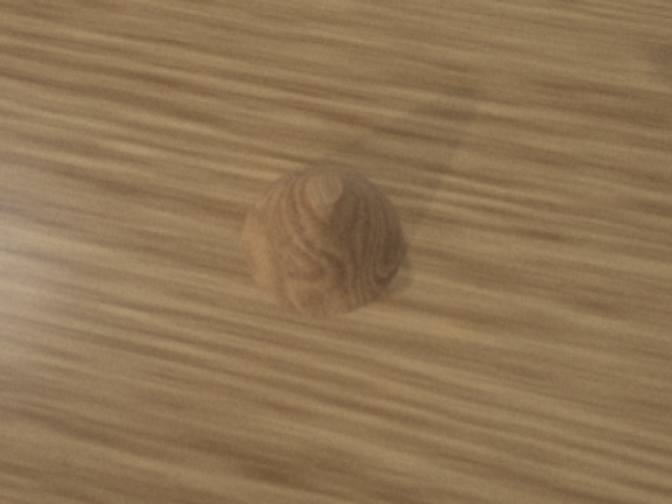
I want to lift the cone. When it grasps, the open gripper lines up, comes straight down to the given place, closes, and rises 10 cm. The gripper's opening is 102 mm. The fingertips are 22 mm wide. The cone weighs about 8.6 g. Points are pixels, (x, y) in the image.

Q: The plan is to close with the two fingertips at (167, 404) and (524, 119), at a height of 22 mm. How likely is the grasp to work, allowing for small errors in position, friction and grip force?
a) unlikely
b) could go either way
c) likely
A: b
